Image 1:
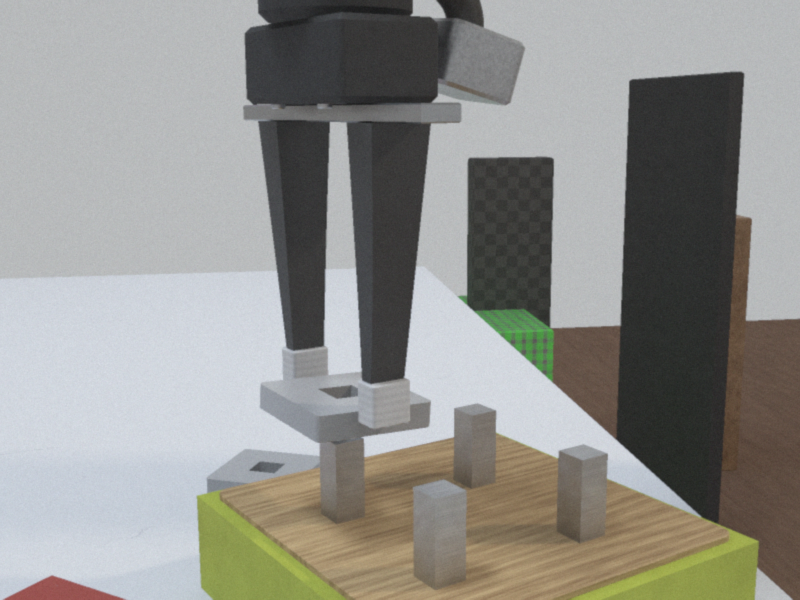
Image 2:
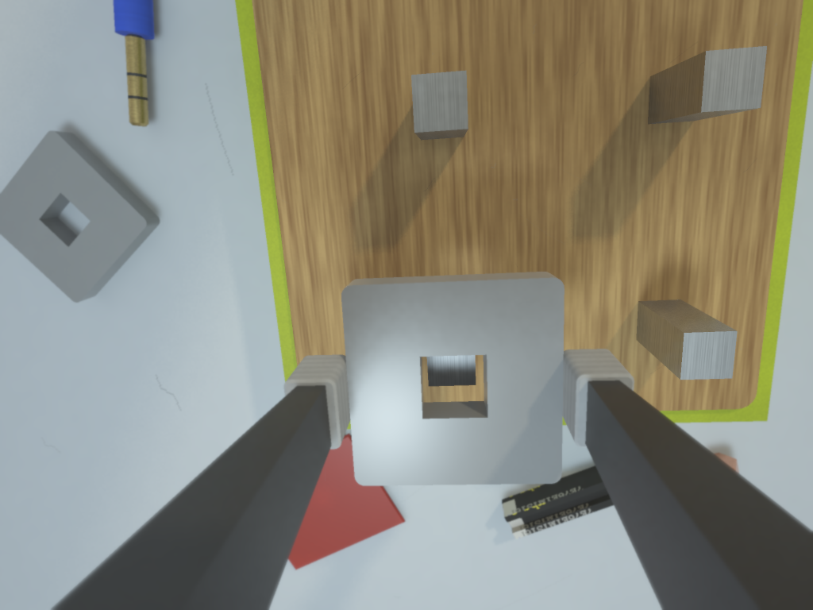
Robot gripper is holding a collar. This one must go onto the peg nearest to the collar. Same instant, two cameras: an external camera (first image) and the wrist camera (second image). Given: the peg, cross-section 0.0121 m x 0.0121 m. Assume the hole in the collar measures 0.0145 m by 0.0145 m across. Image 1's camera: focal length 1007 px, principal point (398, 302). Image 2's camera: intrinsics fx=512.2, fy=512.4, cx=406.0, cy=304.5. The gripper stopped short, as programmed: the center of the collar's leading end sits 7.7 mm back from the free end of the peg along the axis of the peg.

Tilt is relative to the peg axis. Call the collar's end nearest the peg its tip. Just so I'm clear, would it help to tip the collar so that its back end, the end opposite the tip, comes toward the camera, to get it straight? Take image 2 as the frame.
No
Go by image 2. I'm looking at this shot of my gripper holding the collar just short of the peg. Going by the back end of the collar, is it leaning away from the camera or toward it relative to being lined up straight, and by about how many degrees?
Toward the camera, 3°
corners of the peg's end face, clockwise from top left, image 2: (426, 341), (474, 340), (476, 385), (428, 386)
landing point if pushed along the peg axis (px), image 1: (343, 437)
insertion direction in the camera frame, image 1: [0.01, 0.98, 0.19]
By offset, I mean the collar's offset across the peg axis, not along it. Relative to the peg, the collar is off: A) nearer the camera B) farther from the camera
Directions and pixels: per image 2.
A
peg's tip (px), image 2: (451, 363)
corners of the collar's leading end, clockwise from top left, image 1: (257, 407), (365, 394), (432, 427), (317, 444)
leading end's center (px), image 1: (343, 417)
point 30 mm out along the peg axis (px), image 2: (452, 419)
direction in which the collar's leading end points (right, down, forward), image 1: [-0.05, 0.98, 0.18]
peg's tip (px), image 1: (341, 437)
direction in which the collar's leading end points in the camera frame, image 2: [0.06, -0.20, 0.98]
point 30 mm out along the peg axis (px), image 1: (340, 358)
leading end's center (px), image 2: (452, 372)
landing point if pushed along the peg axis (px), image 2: (452, 361)
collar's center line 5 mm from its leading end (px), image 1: (343, 403)
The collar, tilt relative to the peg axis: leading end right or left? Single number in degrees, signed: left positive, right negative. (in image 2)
1
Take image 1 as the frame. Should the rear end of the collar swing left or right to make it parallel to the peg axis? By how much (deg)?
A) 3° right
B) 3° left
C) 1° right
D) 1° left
B
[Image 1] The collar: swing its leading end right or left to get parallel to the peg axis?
right
